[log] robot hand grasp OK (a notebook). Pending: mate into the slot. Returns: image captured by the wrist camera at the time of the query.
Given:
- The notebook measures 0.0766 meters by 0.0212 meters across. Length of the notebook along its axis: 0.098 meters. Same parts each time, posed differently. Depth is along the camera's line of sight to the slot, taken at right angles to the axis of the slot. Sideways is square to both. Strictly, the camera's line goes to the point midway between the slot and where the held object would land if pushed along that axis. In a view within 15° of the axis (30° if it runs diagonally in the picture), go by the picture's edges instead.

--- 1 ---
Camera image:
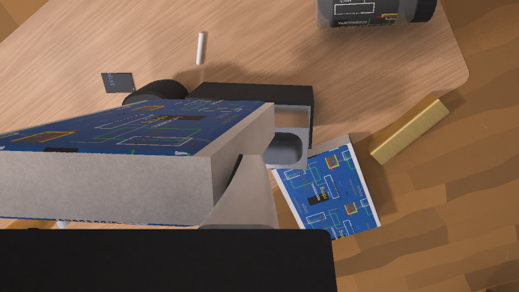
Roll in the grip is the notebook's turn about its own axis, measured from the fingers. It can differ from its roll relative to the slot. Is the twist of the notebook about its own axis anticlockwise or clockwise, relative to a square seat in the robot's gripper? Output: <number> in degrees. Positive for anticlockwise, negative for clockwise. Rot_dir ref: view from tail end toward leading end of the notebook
0
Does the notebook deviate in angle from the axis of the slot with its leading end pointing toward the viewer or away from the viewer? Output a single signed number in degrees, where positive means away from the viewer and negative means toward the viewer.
7
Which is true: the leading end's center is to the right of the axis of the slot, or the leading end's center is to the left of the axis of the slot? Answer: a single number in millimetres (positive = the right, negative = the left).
-25.4
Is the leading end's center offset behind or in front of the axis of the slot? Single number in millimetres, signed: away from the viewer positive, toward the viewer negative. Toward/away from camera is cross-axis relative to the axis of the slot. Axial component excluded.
-12.7
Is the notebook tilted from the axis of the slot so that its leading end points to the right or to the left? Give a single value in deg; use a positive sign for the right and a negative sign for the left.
9
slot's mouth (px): (241, 147)
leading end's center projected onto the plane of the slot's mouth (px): (213, 112)
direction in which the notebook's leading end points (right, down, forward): [0.07, -0.23, 0.97]
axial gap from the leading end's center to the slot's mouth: 9.6 mm

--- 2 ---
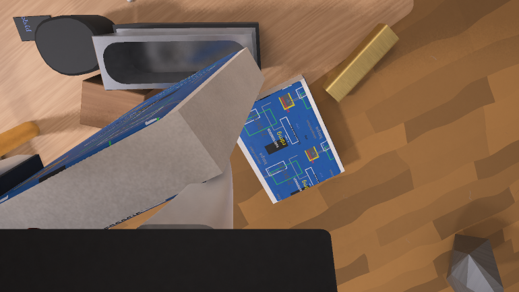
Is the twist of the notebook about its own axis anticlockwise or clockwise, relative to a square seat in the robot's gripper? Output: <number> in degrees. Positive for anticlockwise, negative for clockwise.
27
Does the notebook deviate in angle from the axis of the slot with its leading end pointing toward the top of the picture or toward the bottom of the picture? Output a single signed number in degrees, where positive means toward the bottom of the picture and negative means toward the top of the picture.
-3
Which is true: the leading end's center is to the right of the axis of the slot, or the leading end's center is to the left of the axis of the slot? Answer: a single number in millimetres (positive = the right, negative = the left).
10.8
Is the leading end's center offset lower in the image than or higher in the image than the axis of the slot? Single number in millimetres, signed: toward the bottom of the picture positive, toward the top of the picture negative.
16.3
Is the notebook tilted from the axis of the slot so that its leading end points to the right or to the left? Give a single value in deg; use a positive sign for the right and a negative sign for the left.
8
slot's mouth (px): (178, 62)
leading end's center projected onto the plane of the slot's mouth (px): (201, 89)
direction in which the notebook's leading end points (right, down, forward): [0.00, -0.41, 0.91]
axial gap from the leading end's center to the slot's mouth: 11.0 mm

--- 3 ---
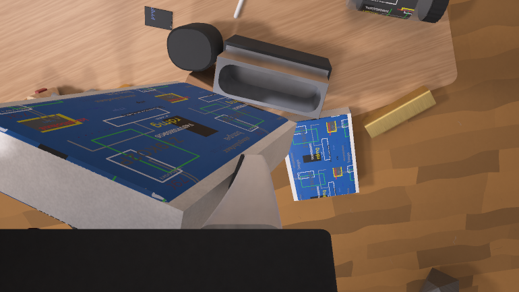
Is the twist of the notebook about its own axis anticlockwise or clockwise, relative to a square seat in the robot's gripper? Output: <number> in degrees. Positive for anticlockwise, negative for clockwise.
-16
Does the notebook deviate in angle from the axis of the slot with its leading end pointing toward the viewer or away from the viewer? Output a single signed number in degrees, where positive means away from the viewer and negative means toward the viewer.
2
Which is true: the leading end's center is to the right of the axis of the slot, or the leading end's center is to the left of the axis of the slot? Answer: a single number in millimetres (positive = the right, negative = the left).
-15.8
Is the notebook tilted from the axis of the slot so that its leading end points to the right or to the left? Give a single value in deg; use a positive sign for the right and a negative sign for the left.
18
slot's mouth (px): (270, 89)
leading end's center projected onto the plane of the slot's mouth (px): (248, 85)
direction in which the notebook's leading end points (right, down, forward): [0.26, -0.24, 0.94]
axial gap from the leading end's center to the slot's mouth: 63.3 mm

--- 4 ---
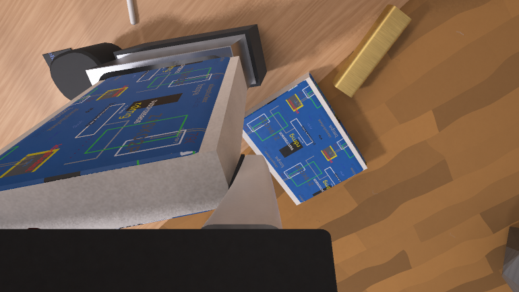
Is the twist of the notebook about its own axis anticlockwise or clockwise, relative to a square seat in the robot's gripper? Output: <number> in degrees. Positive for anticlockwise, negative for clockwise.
8
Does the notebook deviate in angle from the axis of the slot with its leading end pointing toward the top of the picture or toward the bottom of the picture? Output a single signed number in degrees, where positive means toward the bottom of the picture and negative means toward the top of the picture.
-4
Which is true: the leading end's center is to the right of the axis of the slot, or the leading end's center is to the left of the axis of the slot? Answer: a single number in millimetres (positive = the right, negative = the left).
8.7
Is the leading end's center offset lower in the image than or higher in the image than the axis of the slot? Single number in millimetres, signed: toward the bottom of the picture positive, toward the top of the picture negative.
-1.4
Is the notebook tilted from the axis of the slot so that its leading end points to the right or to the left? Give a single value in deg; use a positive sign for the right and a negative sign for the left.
-7
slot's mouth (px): (165, 83)
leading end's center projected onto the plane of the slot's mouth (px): (180, 81)
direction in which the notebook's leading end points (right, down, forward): [-0.12, -0.47, 0.88]
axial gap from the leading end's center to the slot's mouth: 7.7 mm

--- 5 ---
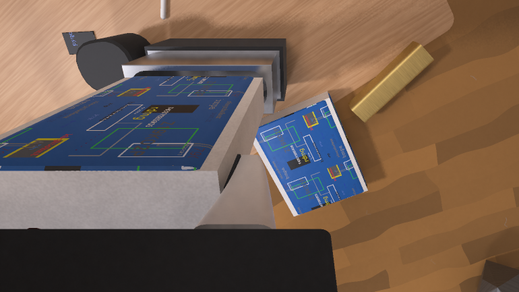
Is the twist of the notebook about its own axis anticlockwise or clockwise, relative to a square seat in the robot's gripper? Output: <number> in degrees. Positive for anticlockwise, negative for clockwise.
0
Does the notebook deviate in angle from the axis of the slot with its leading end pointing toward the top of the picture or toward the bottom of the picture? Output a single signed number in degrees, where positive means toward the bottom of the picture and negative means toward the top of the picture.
0
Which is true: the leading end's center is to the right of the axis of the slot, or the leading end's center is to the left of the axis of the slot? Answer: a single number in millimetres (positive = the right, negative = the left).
0.0
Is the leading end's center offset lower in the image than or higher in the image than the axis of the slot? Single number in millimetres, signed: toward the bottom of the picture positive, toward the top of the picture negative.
0.0
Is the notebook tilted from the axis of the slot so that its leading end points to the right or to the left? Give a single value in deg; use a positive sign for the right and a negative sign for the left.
0
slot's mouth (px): (199, 90)
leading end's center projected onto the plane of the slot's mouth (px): (199, 90)
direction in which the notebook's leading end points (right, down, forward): [0.00, -0.41, 0.91]
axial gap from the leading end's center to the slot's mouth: 7.6 mm

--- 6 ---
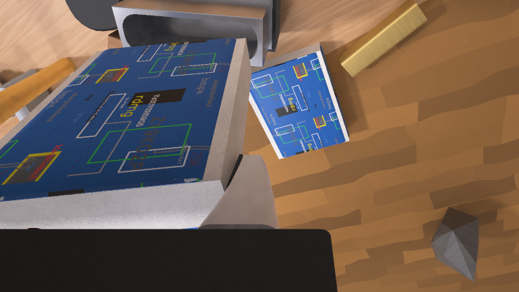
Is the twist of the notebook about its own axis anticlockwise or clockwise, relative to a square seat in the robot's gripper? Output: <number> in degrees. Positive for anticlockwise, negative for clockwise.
4
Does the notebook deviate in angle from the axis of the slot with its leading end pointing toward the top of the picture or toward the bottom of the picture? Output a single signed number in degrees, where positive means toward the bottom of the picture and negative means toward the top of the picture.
-3
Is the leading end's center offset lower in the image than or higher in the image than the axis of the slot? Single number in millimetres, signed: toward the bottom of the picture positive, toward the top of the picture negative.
3.6
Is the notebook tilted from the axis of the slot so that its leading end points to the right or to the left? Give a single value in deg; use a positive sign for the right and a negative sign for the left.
-5
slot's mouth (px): (191, 38)
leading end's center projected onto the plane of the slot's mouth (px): (192, 44)
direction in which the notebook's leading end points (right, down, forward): [-0.08, -0.62, 0.78]
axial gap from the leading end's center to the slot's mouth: 26.6 mm

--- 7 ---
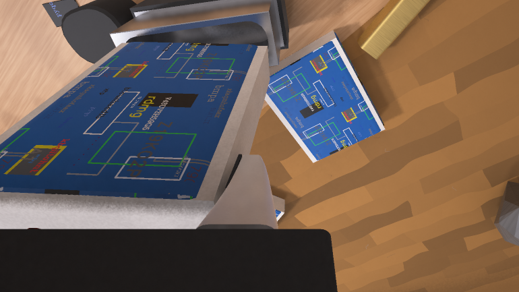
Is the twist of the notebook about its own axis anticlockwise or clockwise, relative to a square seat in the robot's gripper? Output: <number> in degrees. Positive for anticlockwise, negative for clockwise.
0
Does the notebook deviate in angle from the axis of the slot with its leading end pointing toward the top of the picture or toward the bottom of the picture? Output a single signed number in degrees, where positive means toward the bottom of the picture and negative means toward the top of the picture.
-3
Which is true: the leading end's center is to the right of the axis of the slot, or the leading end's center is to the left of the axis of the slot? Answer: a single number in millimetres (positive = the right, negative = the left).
1.4
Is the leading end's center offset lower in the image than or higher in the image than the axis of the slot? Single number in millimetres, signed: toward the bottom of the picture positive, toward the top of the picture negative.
3.2
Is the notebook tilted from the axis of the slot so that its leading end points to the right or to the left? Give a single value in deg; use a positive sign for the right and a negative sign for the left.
4
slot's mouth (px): (197, 50)
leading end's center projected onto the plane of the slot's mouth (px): (200, 56)
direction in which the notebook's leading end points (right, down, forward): [0.05, -0.62, 0.78]
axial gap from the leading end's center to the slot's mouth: 8.1 mm

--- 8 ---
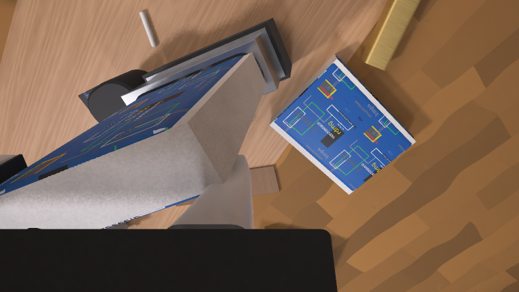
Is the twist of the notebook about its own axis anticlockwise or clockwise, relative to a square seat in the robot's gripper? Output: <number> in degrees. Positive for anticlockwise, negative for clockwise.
22
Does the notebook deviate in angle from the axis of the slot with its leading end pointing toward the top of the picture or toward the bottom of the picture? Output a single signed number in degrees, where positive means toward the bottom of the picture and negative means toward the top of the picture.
0
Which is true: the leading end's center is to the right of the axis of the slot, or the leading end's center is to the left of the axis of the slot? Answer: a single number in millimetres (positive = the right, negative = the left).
0.4
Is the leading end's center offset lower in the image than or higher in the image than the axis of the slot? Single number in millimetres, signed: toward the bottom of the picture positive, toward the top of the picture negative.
-0.1
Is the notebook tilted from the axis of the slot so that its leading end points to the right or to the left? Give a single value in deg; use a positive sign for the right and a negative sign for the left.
0
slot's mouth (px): (198, 93)
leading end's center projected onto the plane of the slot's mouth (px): (199, 93)
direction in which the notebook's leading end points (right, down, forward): [0.01, -0.41, 0.91]
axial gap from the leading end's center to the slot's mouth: 1.9 mm
